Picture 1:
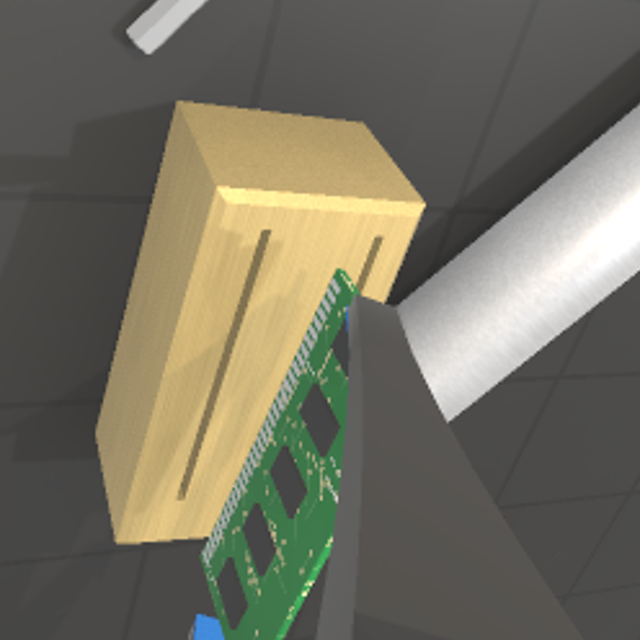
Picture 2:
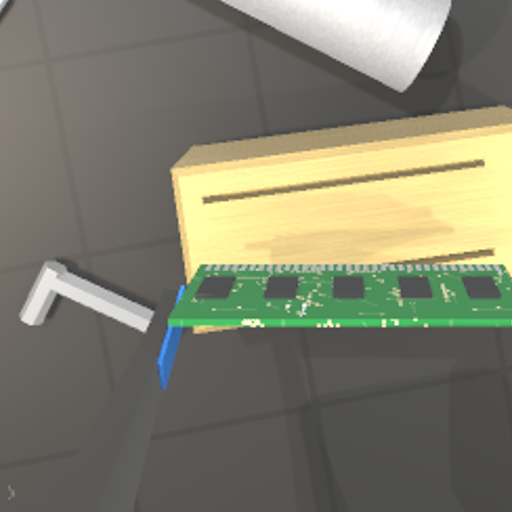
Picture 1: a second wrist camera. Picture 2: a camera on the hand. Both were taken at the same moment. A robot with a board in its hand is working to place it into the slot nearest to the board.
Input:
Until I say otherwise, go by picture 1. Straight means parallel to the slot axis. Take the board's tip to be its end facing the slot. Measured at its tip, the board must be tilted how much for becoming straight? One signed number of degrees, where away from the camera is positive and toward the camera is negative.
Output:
-2.7°

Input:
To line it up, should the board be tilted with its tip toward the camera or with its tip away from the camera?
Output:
Tilt it 2.7° with its tip toward the camera.

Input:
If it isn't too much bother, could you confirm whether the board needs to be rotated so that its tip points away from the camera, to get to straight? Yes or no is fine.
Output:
No

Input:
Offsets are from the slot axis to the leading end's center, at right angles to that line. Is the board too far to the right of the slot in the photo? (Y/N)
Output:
Y

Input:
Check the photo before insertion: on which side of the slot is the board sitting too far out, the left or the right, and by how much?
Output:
The right, 5.4 mm

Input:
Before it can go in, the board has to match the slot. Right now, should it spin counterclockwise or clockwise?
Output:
counterclockwise

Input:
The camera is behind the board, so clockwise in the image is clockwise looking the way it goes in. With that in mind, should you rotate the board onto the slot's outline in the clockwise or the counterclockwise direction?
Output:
Rotate it in the counterclockwise direction.

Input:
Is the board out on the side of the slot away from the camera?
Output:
Yes

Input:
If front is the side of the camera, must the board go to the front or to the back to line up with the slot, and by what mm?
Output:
To the front, 1.9 mm.
